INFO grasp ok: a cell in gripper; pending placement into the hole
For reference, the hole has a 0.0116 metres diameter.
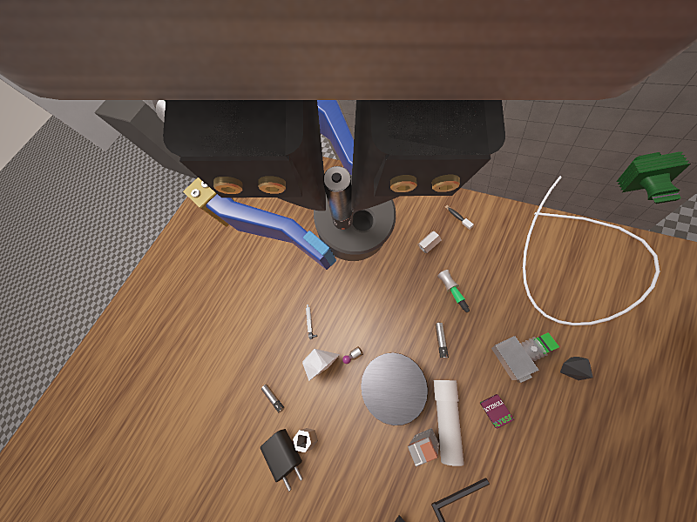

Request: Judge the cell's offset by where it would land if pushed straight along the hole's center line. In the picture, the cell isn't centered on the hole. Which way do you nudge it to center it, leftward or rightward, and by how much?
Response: Rightward, 10.2 mm
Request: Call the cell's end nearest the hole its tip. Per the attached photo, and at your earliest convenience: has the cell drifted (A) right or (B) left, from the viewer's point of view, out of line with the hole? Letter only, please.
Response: B
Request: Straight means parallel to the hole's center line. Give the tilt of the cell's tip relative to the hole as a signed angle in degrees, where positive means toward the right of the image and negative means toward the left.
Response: +4°
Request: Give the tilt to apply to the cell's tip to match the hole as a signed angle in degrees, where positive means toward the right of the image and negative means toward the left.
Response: -4°
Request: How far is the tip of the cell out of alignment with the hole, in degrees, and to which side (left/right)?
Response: 4 degrees, right
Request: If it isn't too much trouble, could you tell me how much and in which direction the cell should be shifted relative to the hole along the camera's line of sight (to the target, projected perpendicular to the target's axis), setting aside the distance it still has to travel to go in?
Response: 2.6 mm away from the camera
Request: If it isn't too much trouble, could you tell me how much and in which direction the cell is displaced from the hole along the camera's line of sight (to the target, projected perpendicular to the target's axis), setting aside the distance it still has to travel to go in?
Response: 2.6 mm toward the camera
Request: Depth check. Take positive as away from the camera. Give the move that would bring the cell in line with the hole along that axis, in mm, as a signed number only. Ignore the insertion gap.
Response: +2.6
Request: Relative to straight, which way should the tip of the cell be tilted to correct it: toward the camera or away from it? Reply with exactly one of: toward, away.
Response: away
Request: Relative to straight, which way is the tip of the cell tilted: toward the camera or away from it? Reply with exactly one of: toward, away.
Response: toward
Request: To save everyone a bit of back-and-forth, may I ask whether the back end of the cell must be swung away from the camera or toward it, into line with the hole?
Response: Toward
